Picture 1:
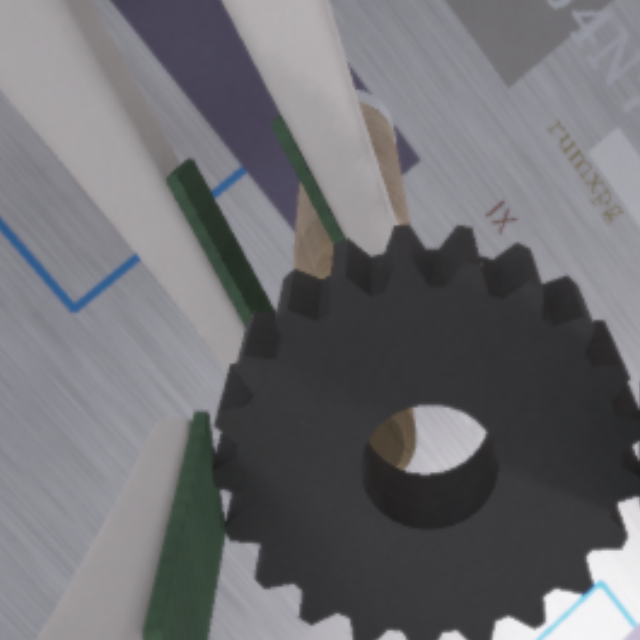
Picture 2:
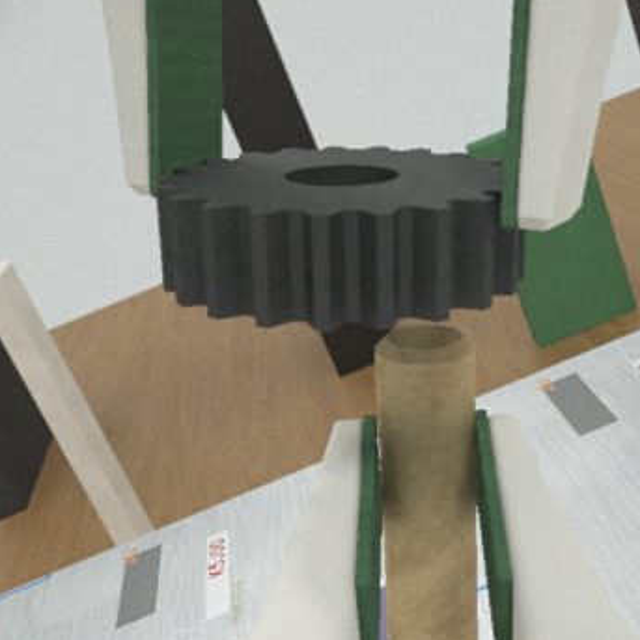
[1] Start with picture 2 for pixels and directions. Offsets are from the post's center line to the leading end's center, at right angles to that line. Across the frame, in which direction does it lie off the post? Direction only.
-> left
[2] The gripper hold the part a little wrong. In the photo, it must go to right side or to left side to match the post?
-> Right side
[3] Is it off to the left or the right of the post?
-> left
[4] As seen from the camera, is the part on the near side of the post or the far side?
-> near
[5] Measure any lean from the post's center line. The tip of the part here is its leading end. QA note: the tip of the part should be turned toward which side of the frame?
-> Right
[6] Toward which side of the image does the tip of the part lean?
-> Left
